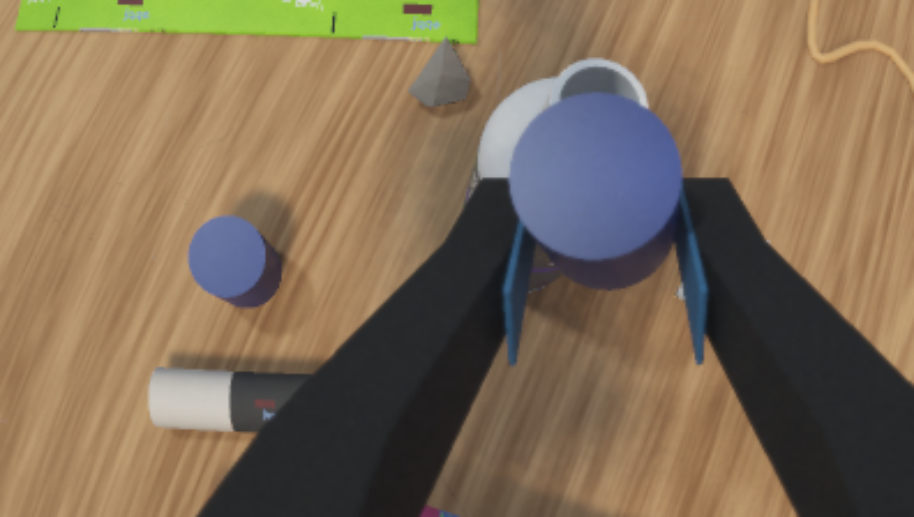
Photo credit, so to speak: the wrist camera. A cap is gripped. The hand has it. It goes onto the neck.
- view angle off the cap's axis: 12.6°
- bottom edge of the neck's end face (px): (599, 153)
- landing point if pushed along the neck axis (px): (601, 228)
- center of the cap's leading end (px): (608, 222)
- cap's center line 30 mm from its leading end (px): (595, 175)

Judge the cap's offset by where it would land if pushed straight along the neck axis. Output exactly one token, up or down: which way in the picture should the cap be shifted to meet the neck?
up

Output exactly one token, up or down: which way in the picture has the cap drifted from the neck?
down
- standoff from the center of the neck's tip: 5.0 mm
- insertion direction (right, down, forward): [-0.27, 0.26, 0.93]

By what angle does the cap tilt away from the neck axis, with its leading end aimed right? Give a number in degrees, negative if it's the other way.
+16.2

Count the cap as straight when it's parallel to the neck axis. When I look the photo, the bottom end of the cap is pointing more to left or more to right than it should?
right
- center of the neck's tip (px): (600, 104)

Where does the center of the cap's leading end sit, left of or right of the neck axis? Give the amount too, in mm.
right, 0.7 mm

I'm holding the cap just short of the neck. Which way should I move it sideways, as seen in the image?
Left.
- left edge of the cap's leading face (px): (540, 222)
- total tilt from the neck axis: 16.2°
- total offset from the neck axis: 22.9 mm
